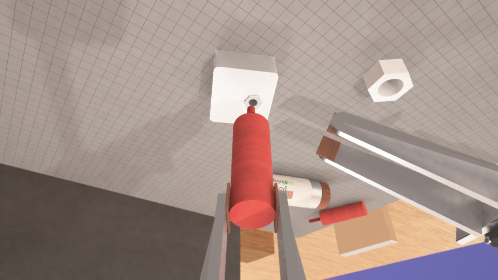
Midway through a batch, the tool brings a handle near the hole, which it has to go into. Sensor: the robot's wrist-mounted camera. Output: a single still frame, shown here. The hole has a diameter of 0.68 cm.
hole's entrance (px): (252, 102)
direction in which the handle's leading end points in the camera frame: [0.00, -0.62, 0.78]
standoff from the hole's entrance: 20 mm
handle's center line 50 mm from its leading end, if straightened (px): (255, 159)
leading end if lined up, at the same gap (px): (254, 119)
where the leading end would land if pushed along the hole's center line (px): (249, 92)
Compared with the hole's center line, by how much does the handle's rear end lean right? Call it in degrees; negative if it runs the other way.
-2
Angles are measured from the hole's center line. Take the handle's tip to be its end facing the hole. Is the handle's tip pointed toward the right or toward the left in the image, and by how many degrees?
Toward the right, 2°
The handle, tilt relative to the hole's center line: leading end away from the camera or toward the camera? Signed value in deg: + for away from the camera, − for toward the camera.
+5
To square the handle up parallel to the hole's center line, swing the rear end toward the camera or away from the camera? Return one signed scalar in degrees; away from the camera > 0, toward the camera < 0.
+5
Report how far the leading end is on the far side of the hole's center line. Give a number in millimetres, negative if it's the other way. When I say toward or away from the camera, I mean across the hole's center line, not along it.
-10
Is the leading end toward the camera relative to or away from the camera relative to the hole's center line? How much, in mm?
toward, 10 mm
